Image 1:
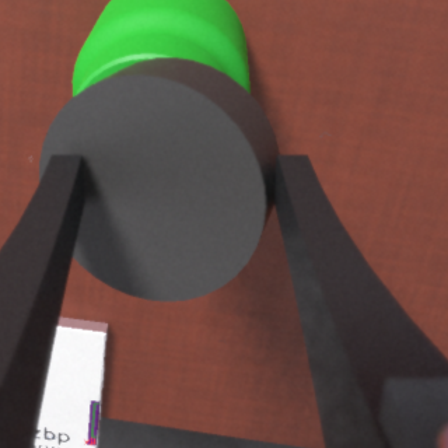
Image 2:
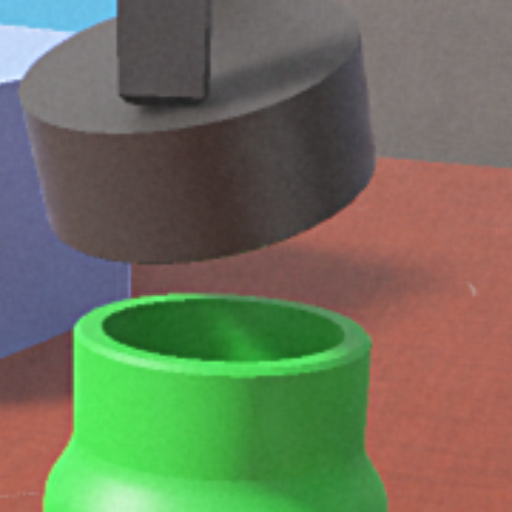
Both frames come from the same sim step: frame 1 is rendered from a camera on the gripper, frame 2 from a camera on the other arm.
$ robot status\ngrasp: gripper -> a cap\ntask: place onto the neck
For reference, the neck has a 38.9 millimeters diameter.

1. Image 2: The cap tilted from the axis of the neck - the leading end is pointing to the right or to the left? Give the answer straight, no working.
right

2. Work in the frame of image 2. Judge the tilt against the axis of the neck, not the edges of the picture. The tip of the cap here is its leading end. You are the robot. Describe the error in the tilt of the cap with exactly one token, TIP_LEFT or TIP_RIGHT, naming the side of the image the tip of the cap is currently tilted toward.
TIP_RIGHT

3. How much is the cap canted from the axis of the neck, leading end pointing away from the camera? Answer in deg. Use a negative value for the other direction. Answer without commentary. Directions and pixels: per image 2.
13

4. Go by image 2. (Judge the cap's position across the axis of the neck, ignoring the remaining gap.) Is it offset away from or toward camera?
Away

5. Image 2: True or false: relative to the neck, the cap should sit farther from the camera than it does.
False

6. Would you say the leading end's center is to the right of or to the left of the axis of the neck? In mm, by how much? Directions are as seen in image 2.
left, 2.2 mm

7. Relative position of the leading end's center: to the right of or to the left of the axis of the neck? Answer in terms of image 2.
left
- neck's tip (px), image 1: [151, 134]
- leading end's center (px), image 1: [175, 161]
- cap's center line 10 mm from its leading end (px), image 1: [158, 178]
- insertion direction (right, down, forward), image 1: [0.06, -0.41, 0.91]
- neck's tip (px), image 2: [223, 328]
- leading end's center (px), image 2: [211, 186]
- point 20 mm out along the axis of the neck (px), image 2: [229, 170]
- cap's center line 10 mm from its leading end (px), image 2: [197, 111]
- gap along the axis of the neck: 16.6 mm
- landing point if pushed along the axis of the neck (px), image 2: [206, 314]
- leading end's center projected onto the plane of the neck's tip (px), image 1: [180, 123]

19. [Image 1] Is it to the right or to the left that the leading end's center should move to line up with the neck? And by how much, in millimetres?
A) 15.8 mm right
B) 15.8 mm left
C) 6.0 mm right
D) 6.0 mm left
D

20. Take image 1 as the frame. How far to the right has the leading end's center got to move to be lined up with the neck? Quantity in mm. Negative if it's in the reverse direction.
-6.0
